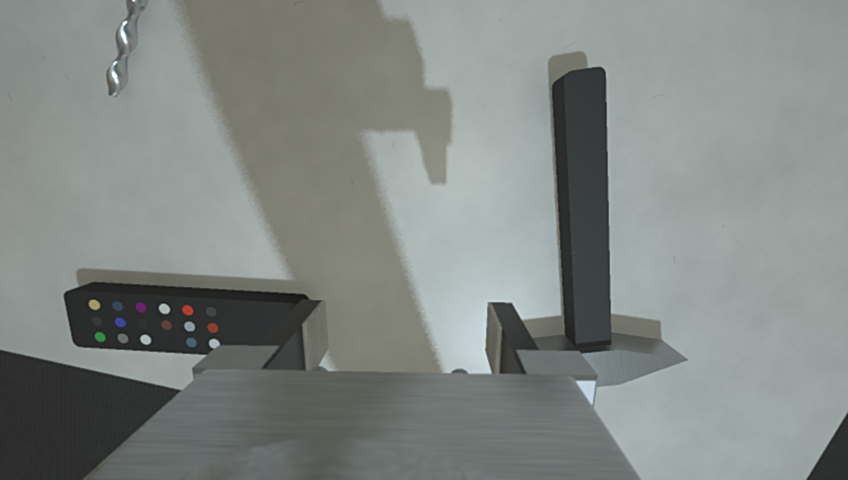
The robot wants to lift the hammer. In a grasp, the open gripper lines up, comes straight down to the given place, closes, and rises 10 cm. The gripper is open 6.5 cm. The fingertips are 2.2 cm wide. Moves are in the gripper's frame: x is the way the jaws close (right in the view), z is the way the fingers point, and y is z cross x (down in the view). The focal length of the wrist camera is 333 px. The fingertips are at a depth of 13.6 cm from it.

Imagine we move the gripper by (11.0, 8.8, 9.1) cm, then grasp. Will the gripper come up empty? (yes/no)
yes
